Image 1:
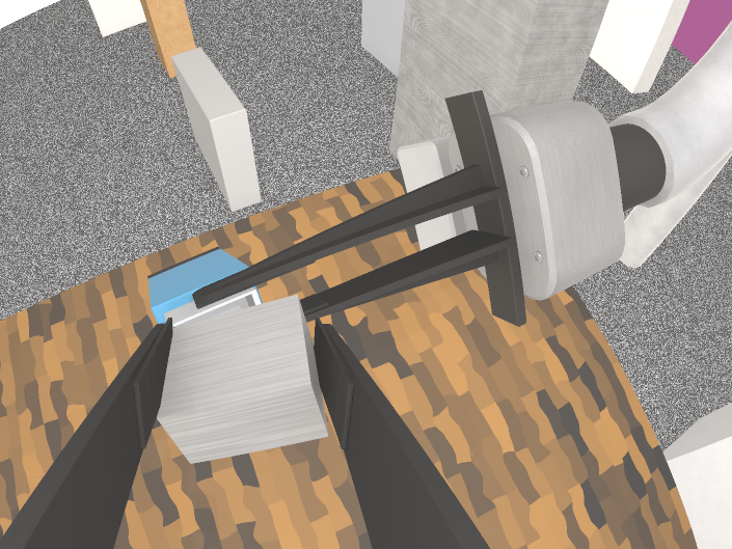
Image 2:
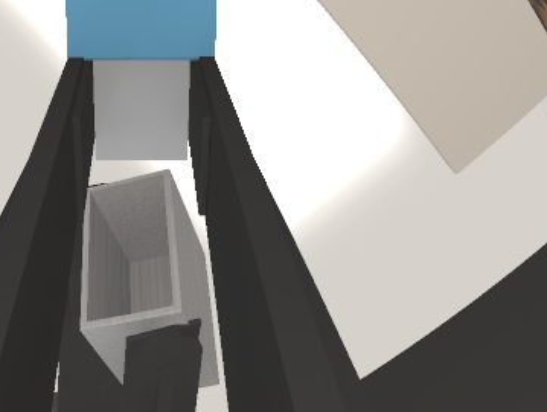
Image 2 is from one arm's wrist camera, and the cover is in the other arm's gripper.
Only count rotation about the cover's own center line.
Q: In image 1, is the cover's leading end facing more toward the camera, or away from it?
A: away
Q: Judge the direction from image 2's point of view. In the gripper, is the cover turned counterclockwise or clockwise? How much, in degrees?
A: clockwise, 19 deg
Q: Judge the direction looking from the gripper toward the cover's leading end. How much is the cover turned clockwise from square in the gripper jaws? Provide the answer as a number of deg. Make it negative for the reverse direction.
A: -19
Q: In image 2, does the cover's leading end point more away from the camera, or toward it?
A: toward
